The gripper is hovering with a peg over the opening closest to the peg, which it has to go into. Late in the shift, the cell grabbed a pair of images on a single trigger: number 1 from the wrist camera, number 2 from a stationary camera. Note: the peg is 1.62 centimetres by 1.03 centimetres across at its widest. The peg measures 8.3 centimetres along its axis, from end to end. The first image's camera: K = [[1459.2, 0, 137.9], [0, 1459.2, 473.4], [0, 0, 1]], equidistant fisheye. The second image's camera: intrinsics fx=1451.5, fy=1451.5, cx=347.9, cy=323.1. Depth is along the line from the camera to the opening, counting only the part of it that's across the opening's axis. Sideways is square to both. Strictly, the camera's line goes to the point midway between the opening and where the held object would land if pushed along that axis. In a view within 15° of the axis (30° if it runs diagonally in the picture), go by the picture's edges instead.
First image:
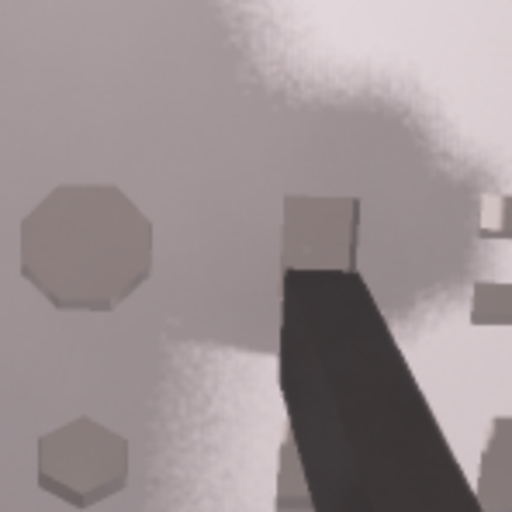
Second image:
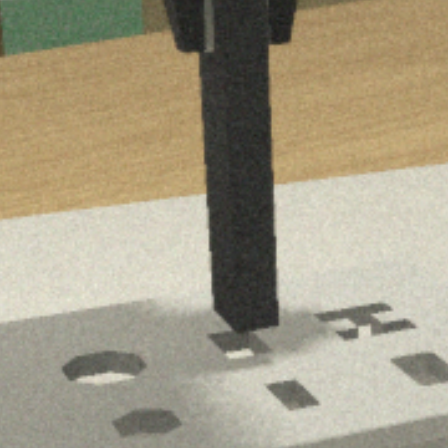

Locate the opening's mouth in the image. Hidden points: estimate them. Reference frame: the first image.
(319, 254)

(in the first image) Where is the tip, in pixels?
(317, 325)

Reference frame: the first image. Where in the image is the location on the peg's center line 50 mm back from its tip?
(376, 476)

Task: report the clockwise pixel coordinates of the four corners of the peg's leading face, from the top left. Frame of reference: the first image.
(284, 268), (358, 271), (349, 380), (277, 379)

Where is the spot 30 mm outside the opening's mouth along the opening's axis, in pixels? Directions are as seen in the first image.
(353, 318)

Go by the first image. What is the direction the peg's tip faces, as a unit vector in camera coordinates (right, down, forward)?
[-0.01, -0.42, 0.91]

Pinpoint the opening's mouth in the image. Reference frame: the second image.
(239, 343)

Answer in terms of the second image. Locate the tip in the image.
(245, 317)

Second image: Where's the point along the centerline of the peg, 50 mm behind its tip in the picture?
(235, 107)

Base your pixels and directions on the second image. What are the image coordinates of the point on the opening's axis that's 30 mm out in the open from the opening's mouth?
(234, 223)

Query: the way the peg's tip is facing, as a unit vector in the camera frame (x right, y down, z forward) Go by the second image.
[0.02, 0.92, 0.38]

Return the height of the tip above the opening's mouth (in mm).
9.4 mm

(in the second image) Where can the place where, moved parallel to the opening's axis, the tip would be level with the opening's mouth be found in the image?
(247, 355)

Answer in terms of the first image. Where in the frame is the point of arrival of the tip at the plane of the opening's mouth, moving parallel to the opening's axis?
(308, 305)

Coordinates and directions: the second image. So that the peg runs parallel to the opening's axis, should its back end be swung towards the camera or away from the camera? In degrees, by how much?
away, 0.9°

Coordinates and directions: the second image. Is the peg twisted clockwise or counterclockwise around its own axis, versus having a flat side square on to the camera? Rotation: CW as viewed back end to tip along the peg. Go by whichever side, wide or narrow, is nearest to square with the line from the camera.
counterclockwise

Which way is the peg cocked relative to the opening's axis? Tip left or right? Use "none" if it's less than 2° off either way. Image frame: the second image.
none

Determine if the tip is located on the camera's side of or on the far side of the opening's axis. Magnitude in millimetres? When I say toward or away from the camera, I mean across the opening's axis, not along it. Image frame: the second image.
camera's side, 7.7 mm

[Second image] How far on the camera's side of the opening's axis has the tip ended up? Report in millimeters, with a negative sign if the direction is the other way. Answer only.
7.7

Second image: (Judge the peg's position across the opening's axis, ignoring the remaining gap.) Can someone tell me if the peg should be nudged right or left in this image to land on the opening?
It should be nudged left.

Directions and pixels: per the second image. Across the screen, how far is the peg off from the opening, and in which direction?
1.7 mm to the right
